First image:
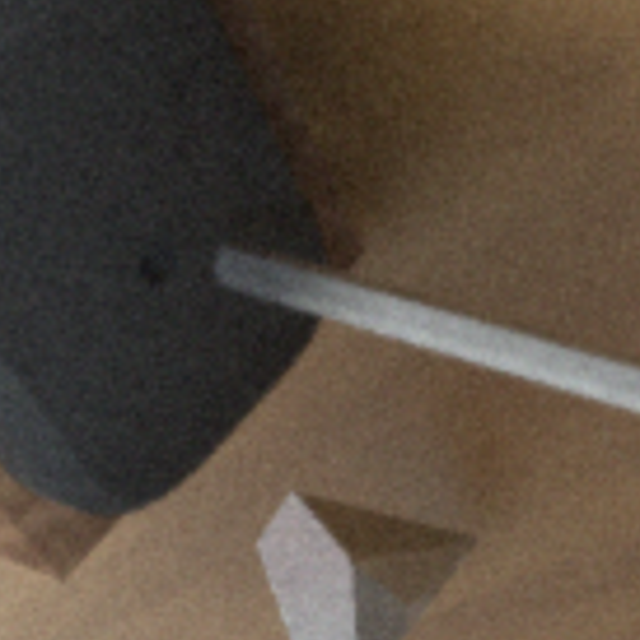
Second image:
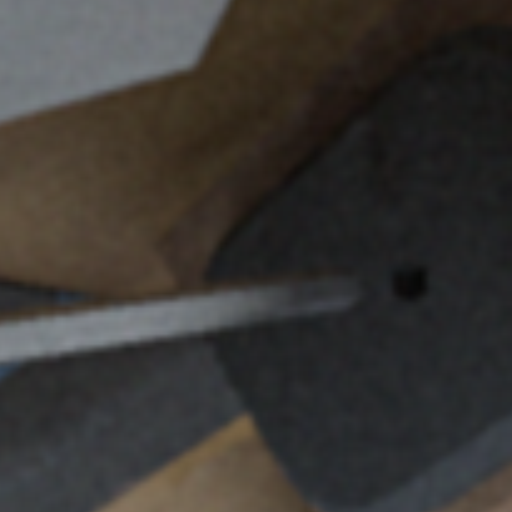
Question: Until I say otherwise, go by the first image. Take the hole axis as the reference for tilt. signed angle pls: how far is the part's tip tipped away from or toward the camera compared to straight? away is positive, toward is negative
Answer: +2°

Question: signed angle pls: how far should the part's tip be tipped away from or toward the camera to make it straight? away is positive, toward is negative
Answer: -2°

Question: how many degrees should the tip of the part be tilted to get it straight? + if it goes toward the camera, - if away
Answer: +2°

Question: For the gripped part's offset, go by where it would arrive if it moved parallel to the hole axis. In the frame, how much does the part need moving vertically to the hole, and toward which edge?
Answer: 1.5 mm, toward the bottom edge

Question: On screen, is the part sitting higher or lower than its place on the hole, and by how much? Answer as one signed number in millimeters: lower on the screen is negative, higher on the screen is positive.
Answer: +1.5 mm
